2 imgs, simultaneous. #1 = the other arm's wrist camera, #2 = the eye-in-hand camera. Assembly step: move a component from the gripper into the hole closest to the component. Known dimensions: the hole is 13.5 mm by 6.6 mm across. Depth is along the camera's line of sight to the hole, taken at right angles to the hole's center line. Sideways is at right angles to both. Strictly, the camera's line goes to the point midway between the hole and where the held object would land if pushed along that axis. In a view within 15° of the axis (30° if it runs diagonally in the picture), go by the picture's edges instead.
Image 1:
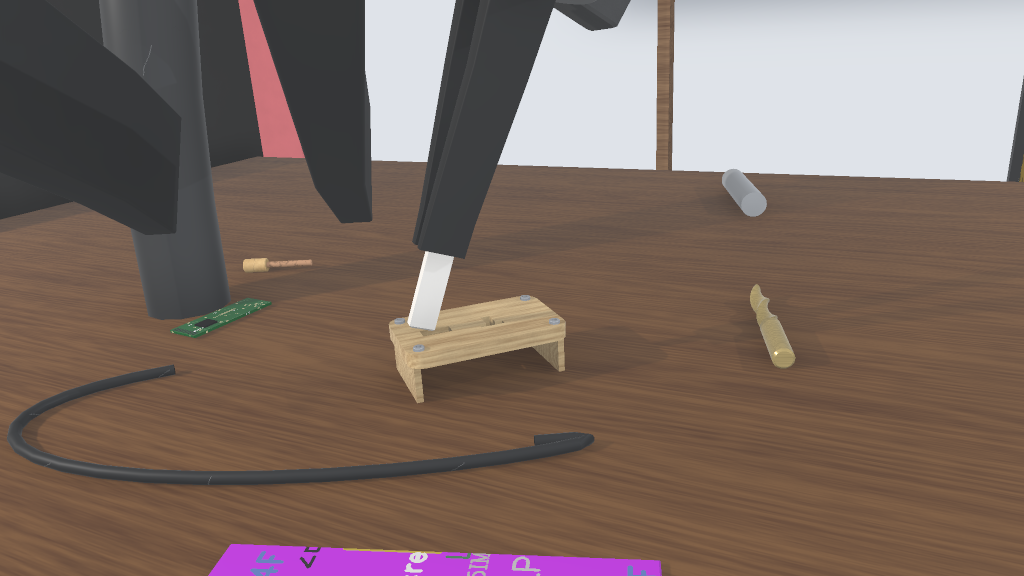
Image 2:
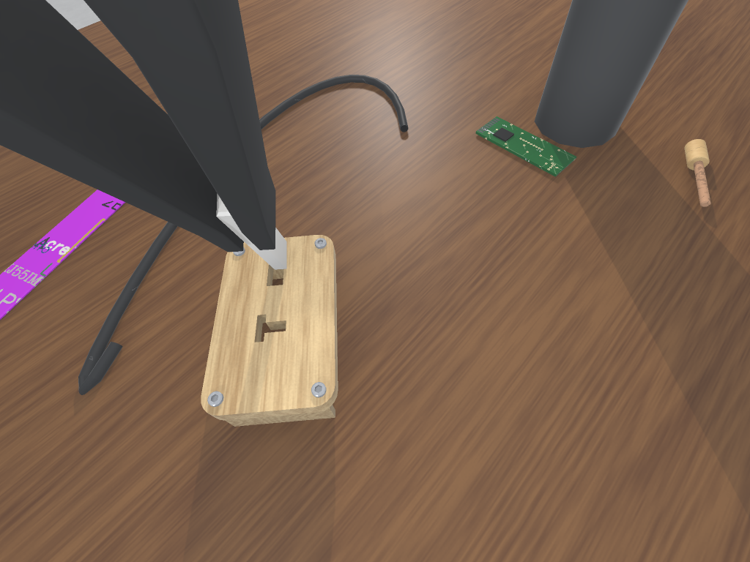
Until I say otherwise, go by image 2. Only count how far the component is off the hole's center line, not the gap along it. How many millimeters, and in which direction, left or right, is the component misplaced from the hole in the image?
4.7 mm, right

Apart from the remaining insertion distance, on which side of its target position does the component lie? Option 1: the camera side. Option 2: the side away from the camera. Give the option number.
2

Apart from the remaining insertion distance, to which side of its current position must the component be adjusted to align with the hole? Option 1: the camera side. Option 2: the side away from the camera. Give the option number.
1

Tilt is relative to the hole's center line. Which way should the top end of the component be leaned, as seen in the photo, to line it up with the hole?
Right

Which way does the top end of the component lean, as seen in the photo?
Left

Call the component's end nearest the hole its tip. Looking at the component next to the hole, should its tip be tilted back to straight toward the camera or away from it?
Its tip should be tilted back toward the camera.

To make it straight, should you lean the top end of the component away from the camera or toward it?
away
